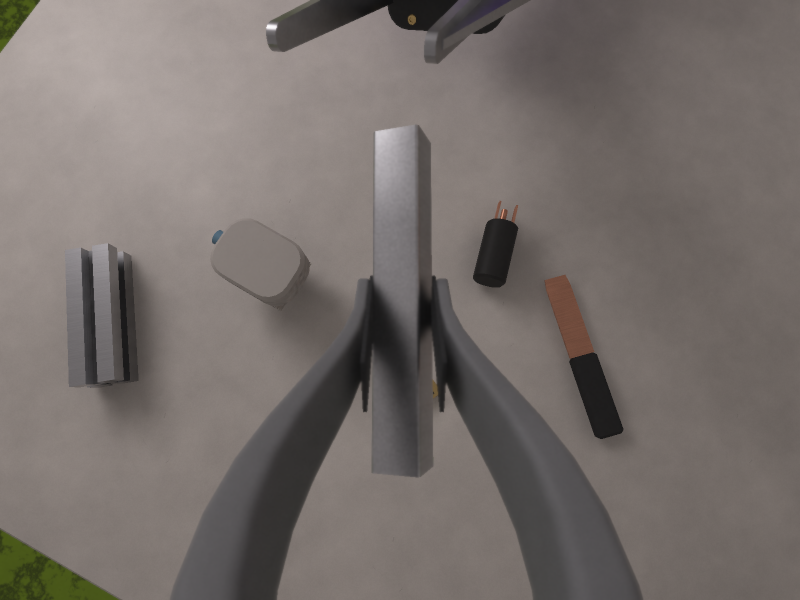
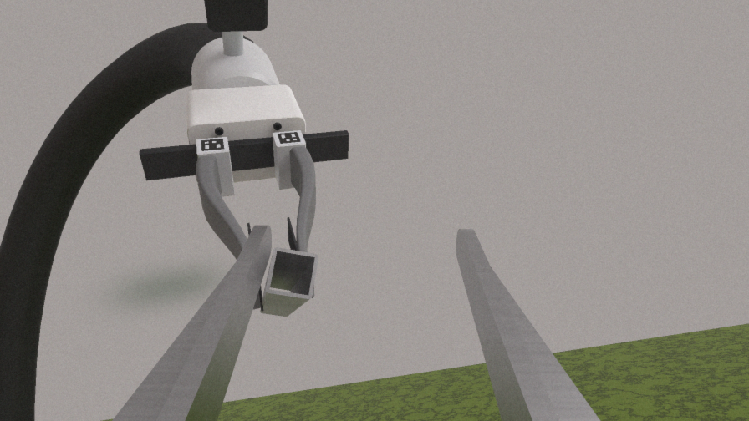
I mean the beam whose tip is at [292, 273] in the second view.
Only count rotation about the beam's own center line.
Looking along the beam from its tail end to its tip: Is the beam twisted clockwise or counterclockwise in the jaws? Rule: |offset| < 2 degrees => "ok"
Counterclockwise
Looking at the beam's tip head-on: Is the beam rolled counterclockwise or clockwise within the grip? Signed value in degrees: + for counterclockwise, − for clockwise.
-19.5
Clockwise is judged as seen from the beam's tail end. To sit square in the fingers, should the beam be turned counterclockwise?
No
